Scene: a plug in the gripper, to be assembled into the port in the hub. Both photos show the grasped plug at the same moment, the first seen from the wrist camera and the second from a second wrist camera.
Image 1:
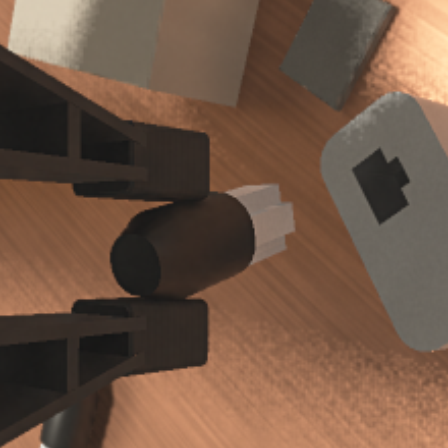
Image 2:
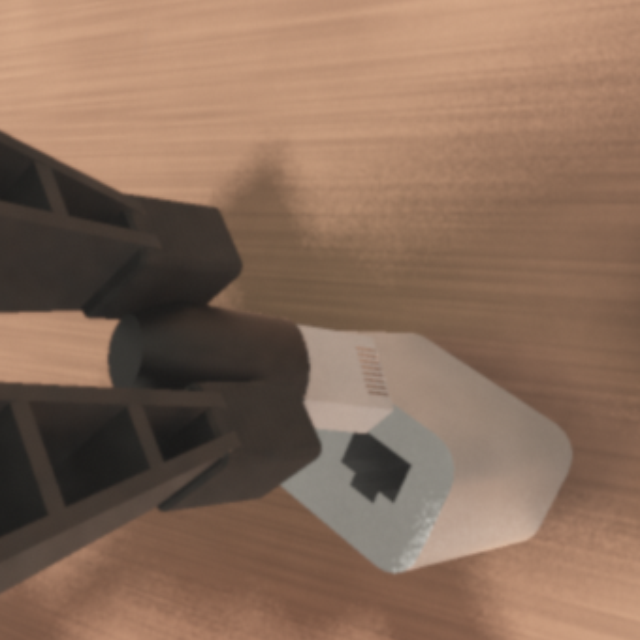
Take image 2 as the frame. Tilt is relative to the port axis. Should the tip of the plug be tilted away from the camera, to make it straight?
Yes

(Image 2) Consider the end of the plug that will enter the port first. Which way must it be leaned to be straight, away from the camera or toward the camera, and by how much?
Away from the camera, 13.1°

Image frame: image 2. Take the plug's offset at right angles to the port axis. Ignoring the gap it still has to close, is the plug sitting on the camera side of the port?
Yes

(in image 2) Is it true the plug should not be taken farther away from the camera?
No

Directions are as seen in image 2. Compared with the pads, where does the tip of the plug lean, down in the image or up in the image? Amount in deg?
Down, 12.7°

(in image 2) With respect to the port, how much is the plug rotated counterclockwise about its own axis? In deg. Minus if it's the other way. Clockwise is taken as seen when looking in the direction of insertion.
-30.6

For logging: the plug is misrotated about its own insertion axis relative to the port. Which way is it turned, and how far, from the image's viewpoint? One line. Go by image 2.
clockwise 30.6 degrees
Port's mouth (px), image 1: (379, 186)
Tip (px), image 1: (266, 217)
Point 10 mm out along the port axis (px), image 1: (348, 182)
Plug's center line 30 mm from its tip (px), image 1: (165, 254)
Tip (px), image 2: (370, 385)
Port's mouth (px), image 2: (375, 463)
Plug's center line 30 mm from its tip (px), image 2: (178, 360)
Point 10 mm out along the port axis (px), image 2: (333, 468)
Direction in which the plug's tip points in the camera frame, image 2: [0.79, 0.11, 0.61]
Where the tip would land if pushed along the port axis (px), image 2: (427, 383)
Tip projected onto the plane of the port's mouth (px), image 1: (312, 219)
